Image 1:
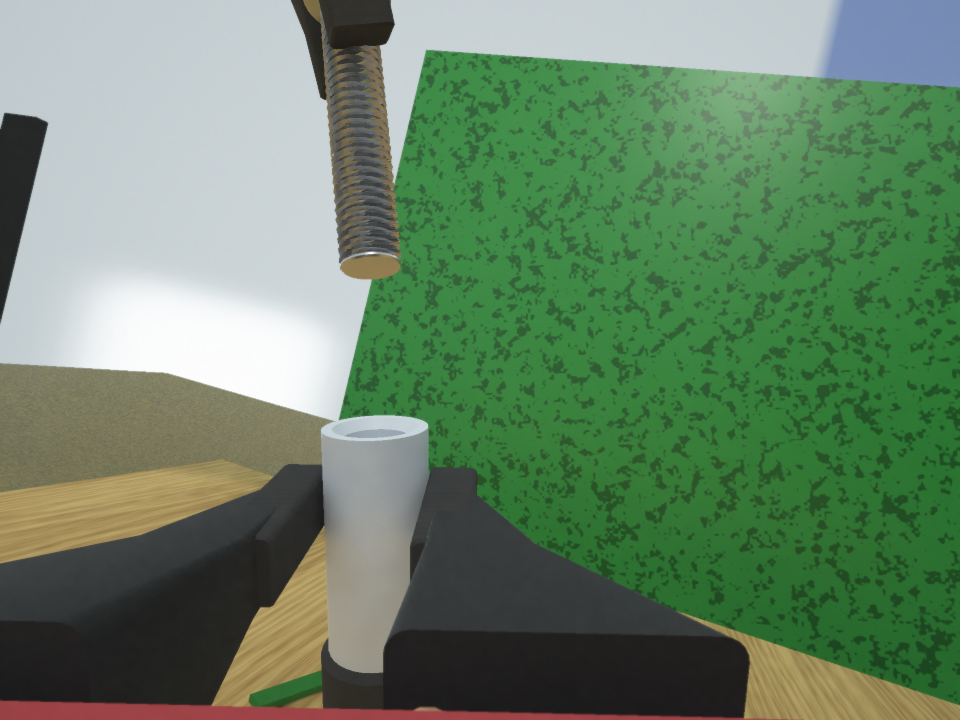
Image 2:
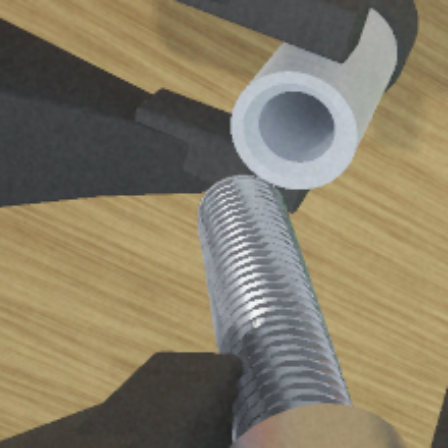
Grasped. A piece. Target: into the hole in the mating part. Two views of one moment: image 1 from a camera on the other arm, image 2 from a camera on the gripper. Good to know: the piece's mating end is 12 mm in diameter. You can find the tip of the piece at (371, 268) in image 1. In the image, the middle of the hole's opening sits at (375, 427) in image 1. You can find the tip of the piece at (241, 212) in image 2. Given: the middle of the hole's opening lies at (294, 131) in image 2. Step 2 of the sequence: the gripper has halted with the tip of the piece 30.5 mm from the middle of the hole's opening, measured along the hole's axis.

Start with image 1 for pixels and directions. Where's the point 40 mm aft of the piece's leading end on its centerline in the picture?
(355, 86)
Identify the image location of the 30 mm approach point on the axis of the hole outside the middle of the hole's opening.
(371, 271)
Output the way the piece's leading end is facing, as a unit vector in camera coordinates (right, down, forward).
[0.13, 0.97, -0.22]
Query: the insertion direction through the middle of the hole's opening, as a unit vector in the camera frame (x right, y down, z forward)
[0.00, 0.99, 0.12]
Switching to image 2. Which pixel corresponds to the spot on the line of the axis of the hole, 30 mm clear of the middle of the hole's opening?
(243, 211)
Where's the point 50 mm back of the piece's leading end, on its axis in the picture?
(292, 417)
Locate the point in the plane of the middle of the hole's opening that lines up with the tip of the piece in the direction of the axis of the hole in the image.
(292, 131)
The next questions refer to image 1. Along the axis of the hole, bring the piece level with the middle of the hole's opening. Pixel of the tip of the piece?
(375, 427)
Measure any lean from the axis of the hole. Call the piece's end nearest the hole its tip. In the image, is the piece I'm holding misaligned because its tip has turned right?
Yes
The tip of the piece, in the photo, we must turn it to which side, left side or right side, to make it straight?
left
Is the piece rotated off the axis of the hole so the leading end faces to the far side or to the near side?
Near side
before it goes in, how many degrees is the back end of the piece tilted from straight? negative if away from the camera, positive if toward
-20.8°
